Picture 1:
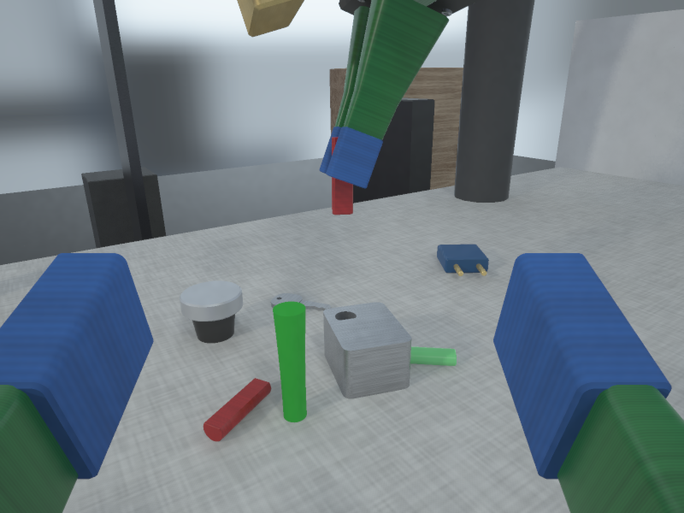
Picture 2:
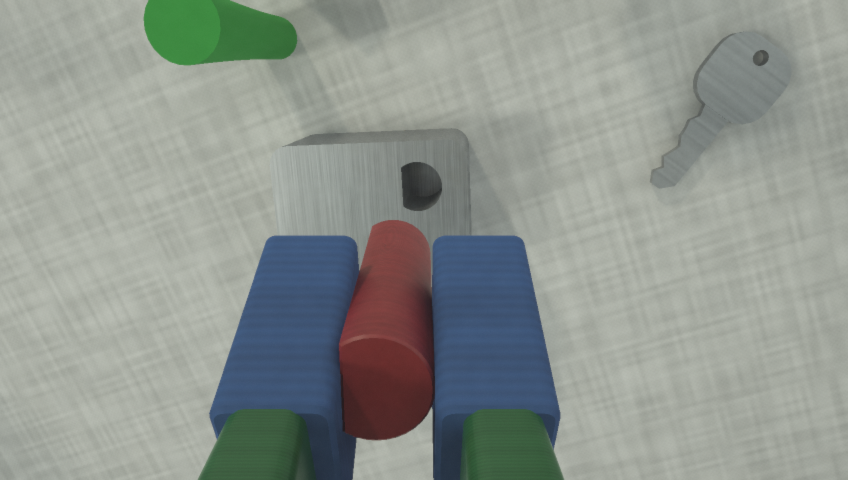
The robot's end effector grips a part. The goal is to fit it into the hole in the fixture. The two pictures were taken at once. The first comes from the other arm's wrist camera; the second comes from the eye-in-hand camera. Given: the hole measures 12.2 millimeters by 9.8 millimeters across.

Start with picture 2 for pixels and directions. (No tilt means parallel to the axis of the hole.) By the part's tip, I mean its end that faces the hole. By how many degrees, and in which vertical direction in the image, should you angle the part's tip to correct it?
2° down
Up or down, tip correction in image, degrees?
Down 2°
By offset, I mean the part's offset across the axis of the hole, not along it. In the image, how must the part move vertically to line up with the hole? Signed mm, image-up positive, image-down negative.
-0.7 mm
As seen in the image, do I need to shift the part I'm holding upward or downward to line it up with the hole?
downward
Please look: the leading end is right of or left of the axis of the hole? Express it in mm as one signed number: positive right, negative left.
2.0
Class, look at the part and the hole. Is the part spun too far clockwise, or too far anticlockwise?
clockwise
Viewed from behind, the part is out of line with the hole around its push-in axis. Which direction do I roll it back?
Counterclockwise
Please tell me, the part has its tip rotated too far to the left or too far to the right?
Too far to the left.
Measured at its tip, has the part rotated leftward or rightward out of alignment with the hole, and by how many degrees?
Leftward, 5°
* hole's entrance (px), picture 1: (345, 316)
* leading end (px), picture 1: (342, 213)
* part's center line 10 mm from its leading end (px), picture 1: (342, 194)
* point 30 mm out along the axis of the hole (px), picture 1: (345, 267)
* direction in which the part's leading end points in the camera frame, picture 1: [0.00, 0.96, 0.27]
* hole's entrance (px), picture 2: (417, 186)
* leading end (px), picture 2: (393, 254)
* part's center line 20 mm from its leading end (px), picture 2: (386, 306)
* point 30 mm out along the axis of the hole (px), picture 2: (403, 214)
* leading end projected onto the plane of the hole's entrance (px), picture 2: (425, 184)
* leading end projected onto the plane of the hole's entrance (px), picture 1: (343, 314)
